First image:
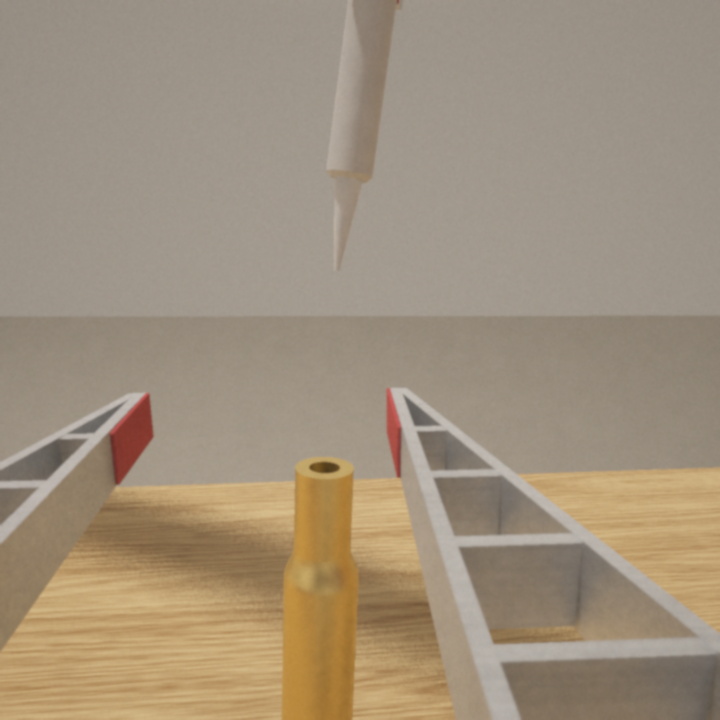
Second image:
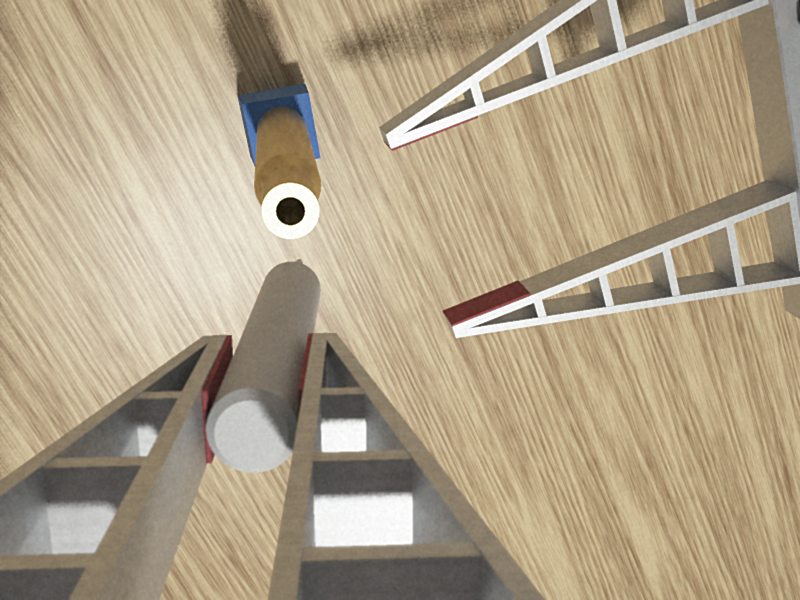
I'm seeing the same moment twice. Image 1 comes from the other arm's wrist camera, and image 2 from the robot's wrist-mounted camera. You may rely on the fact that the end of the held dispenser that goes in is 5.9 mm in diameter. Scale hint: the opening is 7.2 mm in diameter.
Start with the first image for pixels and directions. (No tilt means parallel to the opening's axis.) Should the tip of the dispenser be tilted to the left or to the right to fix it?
The tip should be tilted to the right.
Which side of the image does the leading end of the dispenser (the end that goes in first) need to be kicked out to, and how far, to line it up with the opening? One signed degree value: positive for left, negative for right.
-5.9°
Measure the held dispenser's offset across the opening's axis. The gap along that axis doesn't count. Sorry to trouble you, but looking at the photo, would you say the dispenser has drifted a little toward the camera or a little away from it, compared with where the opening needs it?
toward
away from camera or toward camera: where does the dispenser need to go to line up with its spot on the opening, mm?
away from camera, 1.1 mm
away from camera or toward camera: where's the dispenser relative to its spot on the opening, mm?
toward camera, 1.1 mm
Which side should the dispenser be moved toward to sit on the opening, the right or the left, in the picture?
left
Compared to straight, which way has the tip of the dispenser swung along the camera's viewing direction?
Toward the camera
